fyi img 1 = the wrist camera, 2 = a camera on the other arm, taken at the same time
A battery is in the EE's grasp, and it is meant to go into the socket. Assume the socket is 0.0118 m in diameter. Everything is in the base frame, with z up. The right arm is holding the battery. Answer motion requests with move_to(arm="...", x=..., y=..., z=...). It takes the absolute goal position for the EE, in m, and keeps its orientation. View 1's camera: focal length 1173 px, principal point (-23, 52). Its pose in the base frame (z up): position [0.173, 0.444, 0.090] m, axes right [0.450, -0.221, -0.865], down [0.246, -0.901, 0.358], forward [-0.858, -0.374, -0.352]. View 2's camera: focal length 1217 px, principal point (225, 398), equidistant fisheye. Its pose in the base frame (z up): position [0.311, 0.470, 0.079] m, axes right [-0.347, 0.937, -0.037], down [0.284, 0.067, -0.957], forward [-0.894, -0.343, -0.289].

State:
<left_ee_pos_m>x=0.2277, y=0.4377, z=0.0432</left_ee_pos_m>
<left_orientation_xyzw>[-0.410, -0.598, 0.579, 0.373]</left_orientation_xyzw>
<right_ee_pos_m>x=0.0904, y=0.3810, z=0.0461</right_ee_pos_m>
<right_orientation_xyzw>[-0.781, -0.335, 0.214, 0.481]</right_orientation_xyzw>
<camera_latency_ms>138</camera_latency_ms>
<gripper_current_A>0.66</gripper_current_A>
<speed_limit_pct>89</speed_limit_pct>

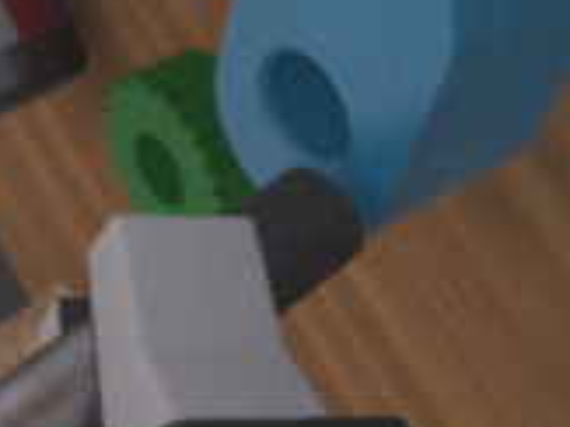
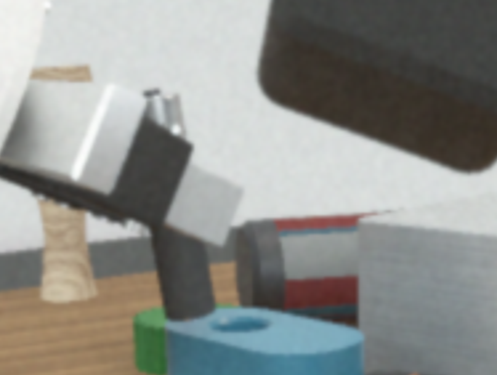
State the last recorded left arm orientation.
[-0.410, -0.598, 0.579, 0.373]
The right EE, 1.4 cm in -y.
move_to(arm="right", x=0.0904, y=0.3670, z=0.0461)
